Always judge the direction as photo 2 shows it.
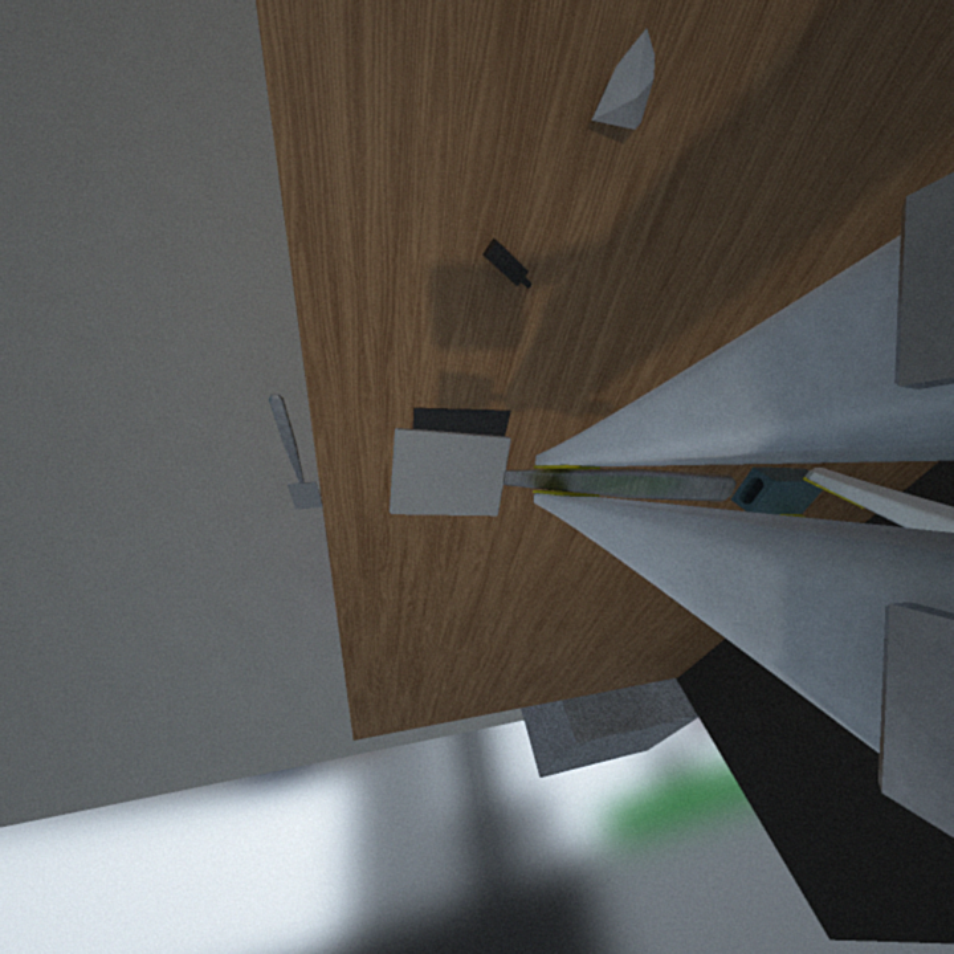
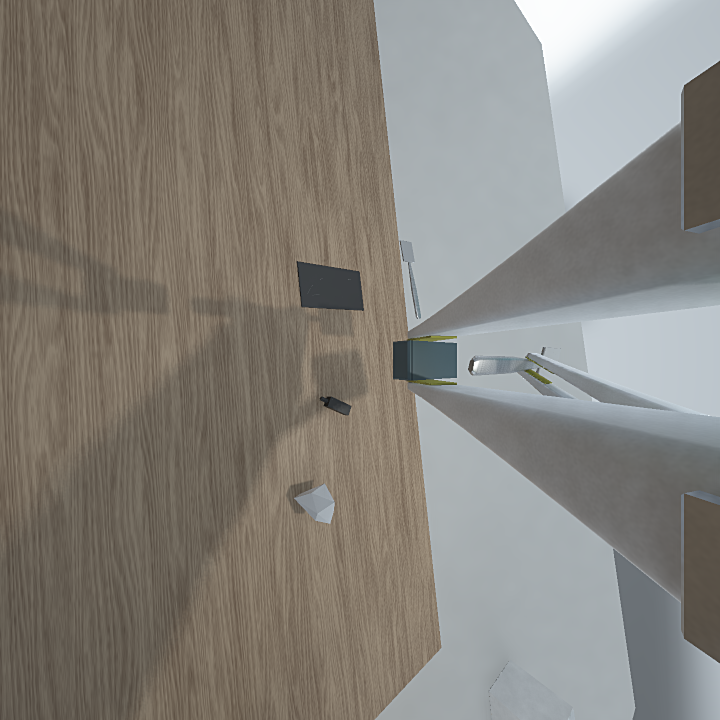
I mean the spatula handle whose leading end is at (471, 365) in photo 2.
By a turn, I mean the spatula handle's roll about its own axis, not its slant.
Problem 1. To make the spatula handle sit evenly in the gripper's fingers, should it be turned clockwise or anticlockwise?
Clockwise

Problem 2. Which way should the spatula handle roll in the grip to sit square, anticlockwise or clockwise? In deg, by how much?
Clockwise, 20°

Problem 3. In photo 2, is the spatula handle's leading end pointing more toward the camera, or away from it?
Toward
